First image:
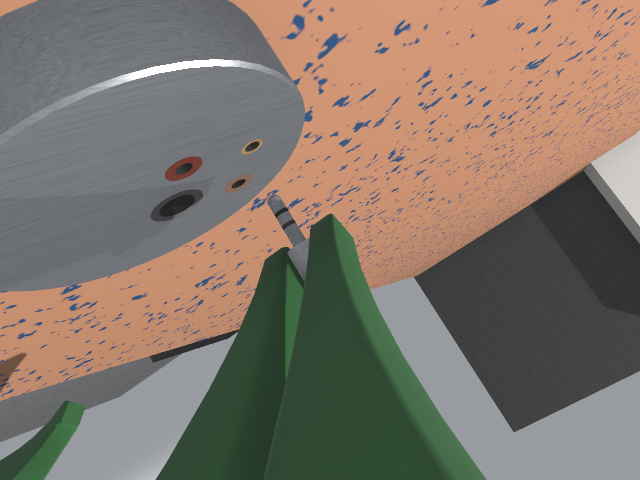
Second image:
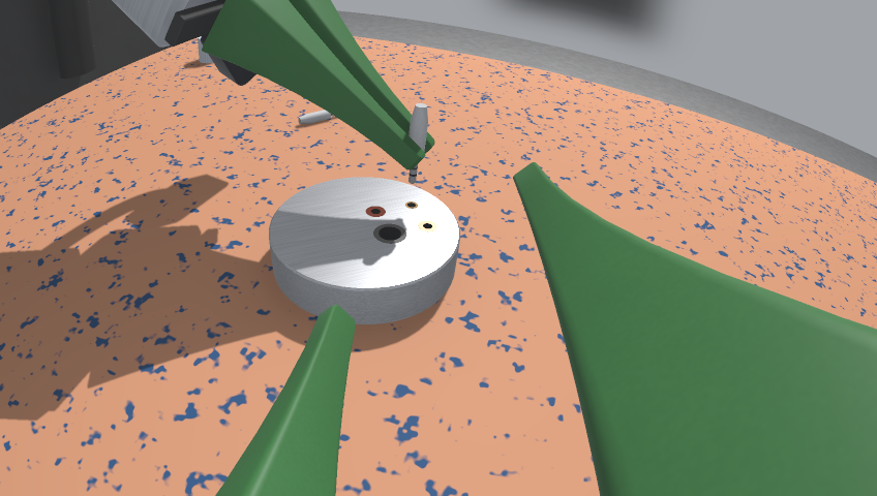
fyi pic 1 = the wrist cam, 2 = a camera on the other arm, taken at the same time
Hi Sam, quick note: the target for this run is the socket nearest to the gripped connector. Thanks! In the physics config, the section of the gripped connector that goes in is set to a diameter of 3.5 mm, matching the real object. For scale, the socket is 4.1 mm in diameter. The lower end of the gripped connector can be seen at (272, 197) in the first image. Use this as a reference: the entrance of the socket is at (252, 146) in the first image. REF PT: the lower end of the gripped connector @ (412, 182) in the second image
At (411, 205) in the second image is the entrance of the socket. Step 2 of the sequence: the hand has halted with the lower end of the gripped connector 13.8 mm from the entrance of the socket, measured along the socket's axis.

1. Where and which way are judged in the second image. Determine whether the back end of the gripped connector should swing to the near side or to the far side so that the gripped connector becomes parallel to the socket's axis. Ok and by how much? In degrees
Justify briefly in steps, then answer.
Leading end at (412, 182)
30 mm back along its center line: (419, 123)
If it were straight, that would be at (417, 122)
The difference has a component of 0.3 px to the near side
At about 0.9 px/mm, that's 0.3 / 0.9 = 0.3 mm
Its back end leans asin(0.3 / 30) = 1° that way, so its leading end points to the far side
Answer: Far side, 1 deg
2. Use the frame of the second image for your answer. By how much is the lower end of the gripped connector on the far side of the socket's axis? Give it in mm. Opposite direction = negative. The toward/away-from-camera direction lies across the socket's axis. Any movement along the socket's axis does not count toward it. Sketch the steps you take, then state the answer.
The second image: leading end at (412, 182), socket at (411, 205)
The first image: leading end at (272, 197), socket at (252, 146)
Let g be the gap along the axis, d the offset away from the second image's camera, and s the offset to the right in the second image
s ≈ -0.7 mm
In the second image it looks 10.5 mm out along the axis: 0.84 g + 0.54 d = 10.5
In the first image it looks 12.9 mm out along the axis: 0.91 g - 0.25 d + 0.34 s = 12.9
Solving: g = 13.9 mm, d = -2.1 mm
Answer: -2.1
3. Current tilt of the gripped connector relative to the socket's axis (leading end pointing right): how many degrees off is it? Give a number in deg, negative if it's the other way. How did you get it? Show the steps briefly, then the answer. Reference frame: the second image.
Leading end at (412, 182)
30 mm back along its center line: (419, 123)
If it were straight, that would be at (417, 122)
The difference has a component of 1.7 px right
At about 2.32 px/mm, that's 1.7 / 2.32 = 0.7 mm
Its back end leans asin(0.7 / 30) = 1° that way, so its leading end points left
Answer: -1
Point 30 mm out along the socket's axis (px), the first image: (313, 247)
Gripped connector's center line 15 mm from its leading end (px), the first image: (303, 249)
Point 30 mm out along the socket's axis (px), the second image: (416, 149)
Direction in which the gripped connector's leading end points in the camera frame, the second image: [-0.13, 0.78, 0.61]
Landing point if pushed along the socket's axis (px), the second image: (409, 207)
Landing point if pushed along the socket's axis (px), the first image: (245, 152)
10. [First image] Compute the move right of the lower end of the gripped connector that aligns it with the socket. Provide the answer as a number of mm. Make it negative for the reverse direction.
2.2
